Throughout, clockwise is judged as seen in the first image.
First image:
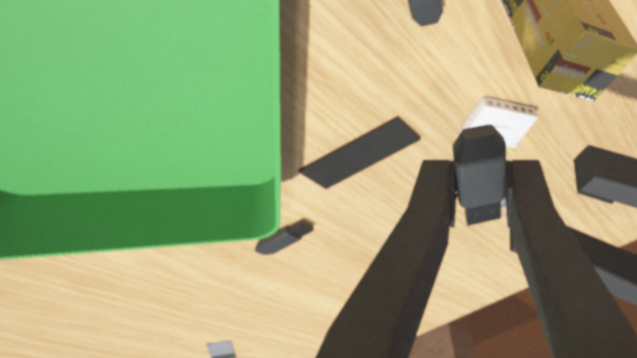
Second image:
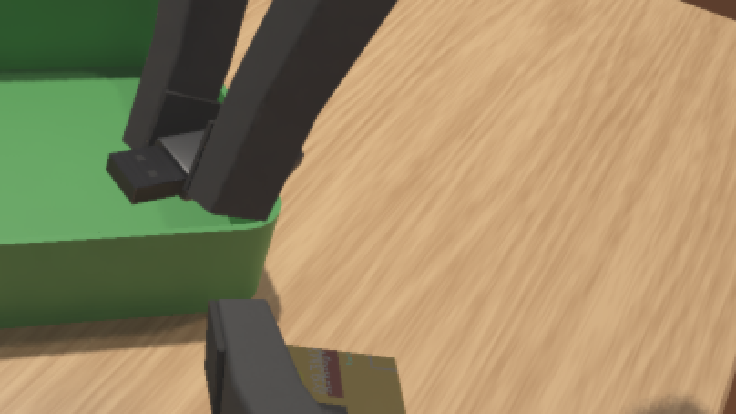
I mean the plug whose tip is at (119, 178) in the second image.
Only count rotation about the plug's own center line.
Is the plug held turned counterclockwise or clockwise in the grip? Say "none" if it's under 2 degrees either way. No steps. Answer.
counterclockwise
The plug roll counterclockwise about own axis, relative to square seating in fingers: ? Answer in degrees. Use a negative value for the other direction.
13
